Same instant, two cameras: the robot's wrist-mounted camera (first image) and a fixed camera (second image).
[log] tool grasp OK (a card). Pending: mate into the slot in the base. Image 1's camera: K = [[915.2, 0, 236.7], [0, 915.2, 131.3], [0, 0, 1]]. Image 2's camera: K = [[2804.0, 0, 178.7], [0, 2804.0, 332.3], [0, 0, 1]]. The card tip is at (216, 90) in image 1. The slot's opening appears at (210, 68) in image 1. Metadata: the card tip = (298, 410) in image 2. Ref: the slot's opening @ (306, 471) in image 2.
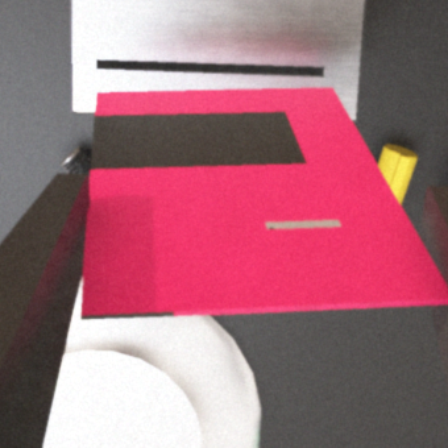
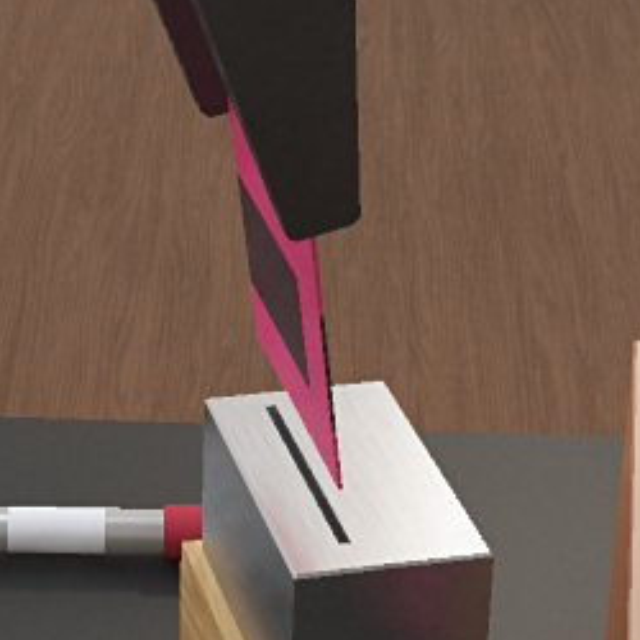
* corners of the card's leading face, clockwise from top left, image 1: (102, 91), (326, 87), (326, 90), (102, 94)
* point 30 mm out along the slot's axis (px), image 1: (209, 94)
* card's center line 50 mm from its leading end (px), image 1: (242, 193)
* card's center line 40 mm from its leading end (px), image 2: (278, 239)
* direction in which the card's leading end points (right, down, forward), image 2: [0.12, 0.81, 0.57]
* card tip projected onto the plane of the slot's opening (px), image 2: (296, 476)
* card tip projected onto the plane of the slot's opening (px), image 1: (216, 78)
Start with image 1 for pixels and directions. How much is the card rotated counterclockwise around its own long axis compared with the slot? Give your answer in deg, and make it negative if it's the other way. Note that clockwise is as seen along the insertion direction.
1
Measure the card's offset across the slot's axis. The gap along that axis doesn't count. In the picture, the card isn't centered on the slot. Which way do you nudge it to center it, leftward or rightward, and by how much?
Leftward, 1.4 mm
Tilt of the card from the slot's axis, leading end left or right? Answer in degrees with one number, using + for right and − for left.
-5
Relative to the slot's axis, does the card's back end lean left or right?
right
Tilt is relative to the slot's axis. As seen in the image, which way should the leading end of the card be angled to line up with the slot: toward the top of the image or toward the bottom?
bottom
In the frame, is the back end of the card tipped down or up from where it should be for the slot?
down
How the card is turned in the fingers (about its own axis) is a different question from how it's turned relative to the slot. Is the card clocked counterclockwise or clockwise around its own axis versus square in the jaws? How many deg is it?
0°
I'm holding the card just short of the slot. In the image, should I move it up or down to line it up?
up
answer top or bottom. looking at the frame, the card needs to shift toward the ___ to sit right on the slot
top
